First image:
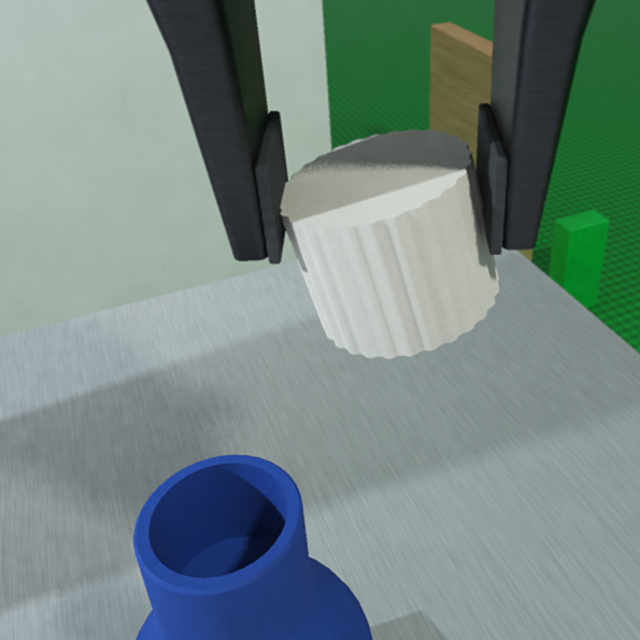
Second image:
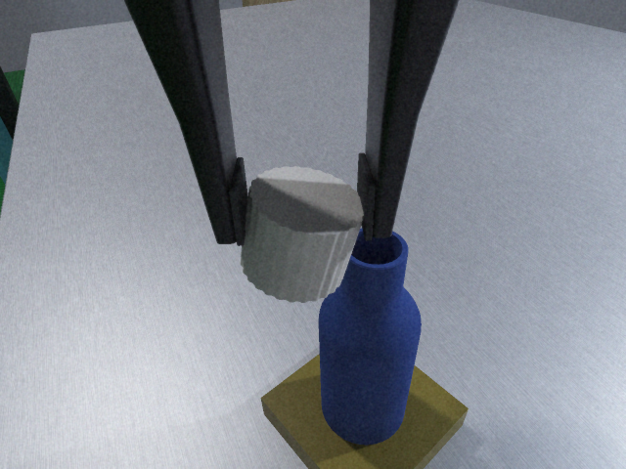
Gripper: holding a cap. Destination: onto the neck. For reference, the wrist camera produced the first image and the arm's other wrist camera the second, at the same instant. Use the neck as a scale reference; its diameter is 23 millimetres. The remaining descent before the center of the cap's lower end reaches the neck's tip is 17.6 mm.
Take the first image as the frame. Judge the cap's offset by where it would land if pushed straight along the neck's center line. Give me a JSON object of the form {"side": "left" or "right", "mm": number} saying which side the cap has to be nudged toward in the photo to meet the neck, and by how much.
{"side": "left", "mm": 30.6}
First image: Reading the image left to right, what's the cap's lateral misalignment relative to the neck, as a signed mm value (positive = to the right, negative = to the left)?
+30.6 mm
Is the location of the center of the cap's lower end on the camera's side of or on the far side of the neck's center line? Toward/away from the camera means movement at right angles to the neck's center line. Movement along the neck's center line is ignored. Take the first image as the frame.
Far side
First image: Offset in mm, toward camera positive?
-22.5 mm
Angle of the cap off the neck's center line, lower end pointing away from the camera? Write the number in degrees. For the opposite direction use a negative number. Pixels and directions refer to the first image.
-2
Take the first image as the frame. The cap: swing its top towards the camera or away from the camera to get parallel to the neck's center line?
Towards
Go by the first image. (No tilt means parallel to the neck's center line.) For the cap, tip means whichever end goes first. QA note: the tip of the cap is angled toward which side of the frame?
Right
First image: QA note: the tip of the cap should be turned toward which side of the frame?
Left
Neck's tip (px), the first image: (219, 515)
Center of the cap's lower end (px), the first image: (409, 296)
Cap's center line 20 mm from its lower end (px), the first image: (376, 186)
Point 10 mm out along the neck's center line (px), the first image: (208, 465)
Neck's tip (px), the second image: (375, 246)
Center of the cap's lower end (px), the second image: (292, 263)
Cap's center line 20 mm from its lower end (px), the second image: (306, 204)
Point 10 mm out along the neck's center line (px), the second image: (376, 223)
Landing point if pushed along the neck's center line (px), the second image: (296, 306)
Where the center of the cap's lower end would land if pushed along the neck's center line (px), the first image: (409, 381)
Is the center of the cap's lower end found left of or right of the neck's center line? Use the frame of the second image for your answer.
Left
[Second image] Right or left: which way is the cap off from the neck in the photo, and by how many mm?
Left, 25.1 mm
